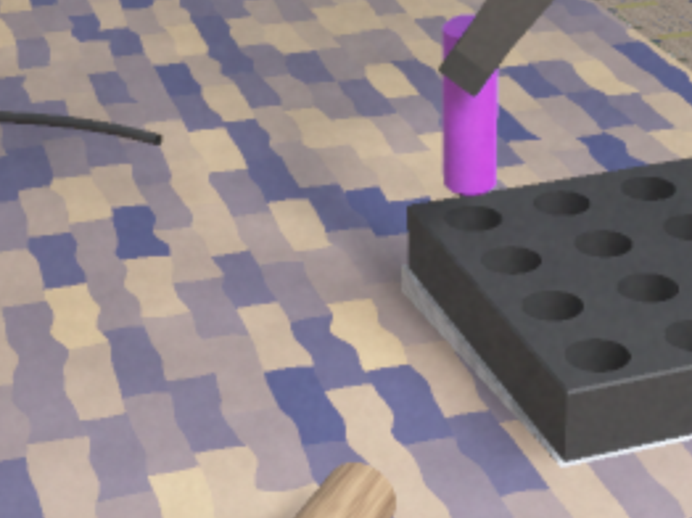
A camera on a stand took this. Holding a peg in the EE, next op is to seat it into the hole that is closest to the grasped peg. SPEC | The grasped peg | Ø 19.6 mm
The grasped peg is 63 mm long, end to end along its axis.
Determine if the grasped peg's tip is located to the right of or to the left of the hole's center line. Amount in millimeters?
1 mm left
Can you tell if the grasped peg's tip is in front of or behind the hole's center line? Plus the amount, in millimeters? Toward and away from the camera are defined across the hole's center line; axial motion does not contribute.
Unclear from this view: probably between 9 mm in front and 1 mm behind. I'd look again from closer, or from another side.
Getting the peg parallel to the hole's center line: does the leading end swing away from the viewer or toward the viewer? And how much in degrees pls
1° toward
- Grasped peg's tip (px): [469, 186]
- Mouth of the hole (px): [473, 218]
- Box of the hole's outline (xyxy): [444, 205, 502, 231]
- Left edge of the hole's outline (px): [444, 218]
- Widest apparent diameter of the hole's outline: 58 px
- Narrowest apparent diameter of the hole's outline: 26 px
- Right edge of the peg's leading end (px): [490, 186]
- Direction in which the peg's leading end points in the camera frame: [0.01, 0.83, 0.56]
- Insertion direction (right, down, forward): [0.00, 0.84, 0.54]
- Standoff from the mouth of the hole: 16 mm
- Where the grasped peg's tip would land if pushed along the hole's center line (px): [469, 225]
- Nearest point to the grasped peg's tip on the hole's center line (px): [473, 179]
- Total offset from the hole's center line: 6 mm
